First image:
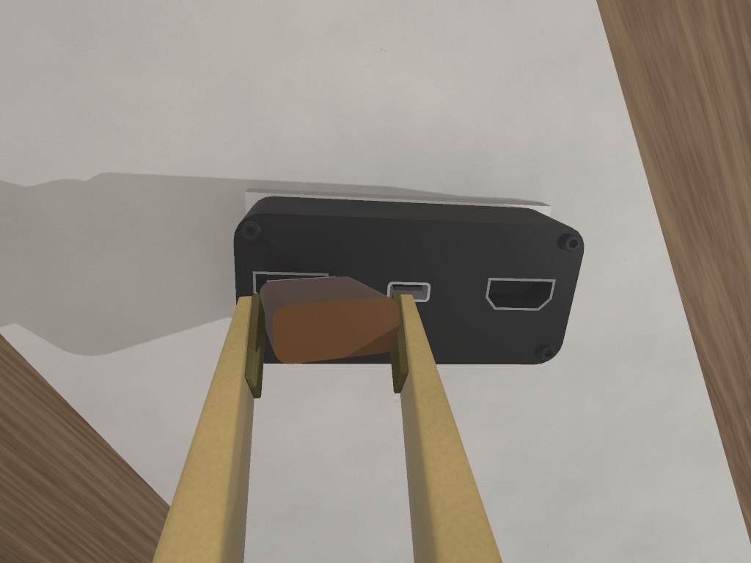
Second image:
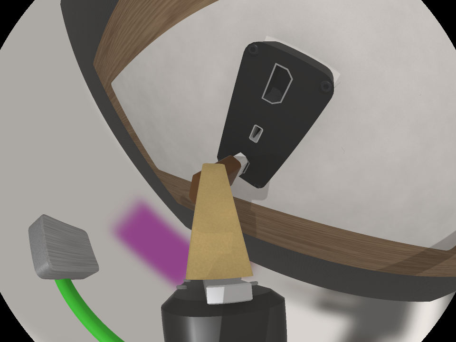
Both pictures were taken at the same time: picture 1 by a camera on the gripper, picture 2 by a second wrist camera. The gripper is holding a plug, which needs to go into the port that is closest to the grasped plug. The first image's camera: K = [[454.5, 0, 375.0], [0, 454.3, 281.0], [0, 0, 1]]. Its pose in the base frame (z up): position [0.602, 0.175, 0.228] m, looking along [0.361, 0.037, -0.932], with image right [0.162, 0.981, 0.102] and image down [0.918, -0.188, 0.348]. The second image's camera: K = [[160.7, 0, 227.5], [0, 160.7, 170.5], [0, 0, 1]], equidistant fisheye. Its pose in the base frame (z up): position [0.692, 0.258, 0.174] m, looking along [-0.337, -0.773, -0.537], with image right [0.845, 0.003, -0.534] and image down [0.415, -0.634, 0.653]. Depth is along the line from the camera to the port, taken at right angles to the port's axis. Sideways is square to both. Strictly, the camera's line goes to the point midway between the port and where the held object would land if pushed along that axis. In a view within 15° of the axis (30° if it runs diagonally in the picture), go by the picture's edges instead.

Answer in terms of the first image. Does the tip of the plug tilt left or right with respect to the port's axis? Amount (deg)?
10 deg left
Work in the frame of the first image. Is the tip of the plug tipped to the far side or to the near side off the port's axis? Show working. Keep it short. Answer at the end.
Tip at (302, 292)
30 mm back along its center line: (321, 312)
If it were straight, that would be at (296, 336)
The difference has a component of 24.8 px to the near side
At about 3.53 px/mm, that's 24.8 / 3.53 = 7.0 mm
Its rear end leans asin(7.0 / 30) = 13° that way, so its tip points to the far side
Answer: Far side
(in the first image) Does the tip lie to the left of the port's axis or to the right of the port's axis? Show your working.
Tip at (302, 292), port at (291, 289)
Gap along the axis ≈ 3.3 mm
Pushed straight in, it lands at (302, 289)
Its miss has a component of 11.6 px right
Scale that way ≈ 3.12 px/mm
Offset = 11.6 / 3.12 = 3.7 mm
Answer: Right
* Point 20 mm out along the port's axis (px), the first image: (286, 315)
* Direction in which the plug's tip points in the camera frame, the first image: [-0.32, -0.14, 0.94]
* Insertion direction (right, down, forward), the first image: [-0.10, -0.35, 0.93]
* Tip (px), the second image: (240, 164)
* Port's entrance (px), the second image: (241, 165)
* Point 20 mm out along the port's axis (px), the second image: (229, 180)
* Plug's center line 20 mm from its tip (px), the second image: (224, 174)
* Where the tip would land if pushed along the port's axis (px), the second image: (242, 162)
